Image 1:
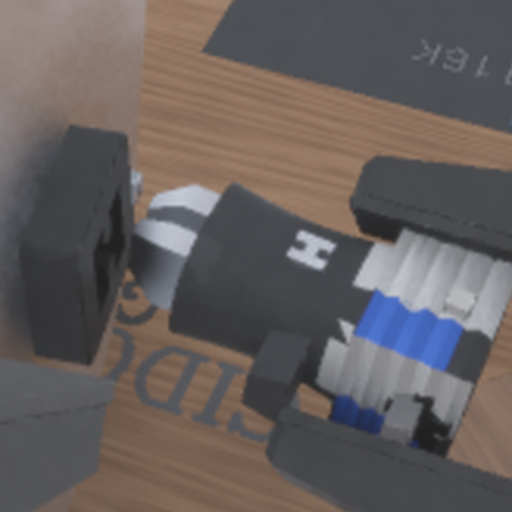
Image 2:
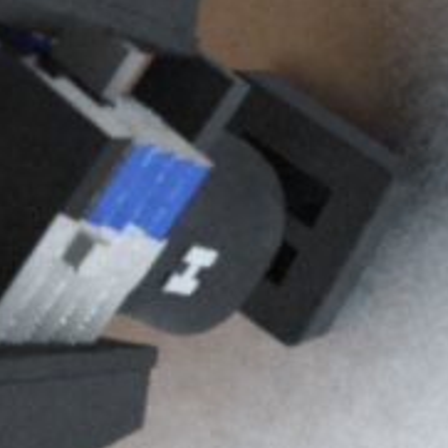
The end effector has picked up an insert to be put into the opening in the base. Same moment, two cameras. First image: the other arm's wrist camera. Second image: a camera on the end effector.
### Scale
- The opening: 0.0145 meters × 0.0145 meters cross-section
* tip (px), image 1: (142, 231)
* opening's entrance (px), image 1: (109, 250)
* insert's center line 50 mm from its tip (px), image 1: (451, 359)
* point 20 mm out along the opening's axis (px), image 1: (238, 272)
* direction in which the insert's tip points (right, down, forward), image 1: [-0.90, -0.36, 0.23]
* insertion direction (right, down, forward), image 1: [-0.96, -0.15, 0.21]
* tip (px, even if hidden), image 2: (231, 242)
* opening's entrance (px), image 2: (260, 208)
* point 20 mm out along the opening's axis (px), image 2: (185, 221)
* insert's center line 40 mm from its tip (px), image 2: (56, 194)
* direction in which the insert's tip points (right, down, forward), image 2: [0.48, 0.15, 0.86]
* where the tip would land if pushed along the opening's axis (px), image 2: (245, 239)
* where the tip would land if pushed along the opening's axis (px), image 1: (117, 227)
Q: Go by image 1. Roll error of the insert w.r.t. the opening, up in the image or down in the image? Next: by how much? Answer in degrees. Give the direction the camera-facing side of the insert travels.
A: up, 2.2°
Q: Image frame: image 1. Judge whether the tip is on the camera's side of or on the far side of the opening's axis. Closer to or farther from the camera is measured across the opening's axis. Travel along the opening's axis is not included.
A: far side
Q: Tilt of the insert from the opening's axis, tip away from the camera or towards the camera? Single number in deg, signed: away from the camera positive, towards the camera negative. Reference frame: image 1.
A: 0.8
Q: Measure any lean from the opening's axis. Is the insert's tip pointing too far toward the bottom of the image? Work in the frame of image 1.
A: No
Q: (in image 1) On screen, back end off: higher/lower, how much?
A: Lower, 12.5°
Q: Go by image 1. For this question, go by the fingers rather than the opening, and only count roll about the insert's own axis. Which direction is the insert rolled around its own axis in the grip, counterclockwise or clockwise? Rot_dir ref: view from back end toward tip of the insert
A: clockwise
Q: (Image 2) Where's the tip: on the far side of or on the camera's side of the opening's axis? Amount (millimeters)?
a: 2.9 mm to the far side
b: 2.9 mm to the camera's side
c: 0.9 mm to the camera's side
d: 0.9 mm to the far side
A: a
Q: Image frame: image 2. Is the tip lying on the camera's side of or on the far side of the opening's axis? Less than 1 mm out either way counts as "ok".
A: far side
